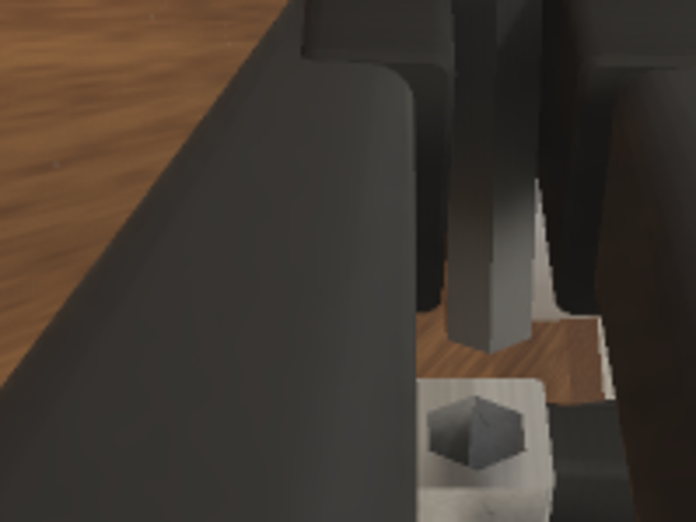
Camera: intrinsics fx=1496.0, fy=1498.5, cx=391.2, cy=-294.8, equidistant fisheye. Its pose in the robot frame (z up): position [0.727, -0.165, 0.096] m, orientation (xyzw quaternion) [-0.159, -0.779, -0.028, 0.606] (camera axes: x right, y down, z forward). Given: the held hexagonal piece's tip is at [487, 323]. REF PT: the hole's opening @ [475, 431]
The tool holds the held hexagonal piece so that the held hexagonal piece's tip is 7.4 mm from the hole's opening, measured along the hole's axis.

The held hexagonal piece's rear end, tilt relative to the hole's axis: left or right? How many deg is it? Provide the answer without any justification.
Left, 3°
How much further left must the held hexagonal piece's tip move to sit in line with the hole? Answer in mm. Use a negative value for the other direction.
0.2
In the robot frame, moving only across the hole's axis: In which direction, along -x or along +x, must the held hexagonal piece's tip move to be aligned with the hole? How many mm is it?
+x, 5.6 mm
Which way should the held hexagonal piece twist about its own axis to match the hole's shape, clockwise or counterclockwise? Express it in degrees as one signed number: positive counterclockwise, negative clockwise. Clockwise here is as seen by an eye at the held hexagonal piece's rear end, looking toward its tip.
0
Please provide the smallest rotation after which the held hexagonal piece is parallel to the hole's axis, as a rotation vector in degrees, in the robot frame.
[-3, 0, 0]
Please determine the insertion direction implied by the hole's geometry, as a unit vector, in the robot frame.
[0.00, 0.97, -0.25]
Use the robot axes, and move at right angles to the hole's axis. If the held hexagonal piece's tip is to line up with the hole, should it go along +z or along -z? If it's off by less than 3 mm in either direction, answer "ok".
ok
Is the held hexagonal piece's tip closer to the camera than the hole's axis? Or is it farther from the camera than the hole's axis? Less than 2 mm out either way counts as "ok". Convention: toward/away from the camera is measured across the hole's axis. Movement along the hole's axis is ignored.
Farther
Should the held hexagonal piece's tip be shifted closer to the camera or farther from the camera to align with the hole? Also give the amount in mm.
Closer, 5.6 mm
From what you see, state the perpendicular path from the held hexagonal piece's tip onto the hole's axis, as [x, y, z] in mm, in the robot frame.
[5.6, 0.1, 0.4]
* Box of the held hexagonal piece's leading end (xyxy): [446, 295, 530, 352]
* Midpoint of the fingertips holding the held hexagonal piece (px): [490, 35]
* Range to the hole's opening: 12.8 cm
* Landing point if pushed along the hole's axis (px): [482, 387]
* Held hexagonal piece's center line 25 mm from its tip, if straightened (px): [508, 68]
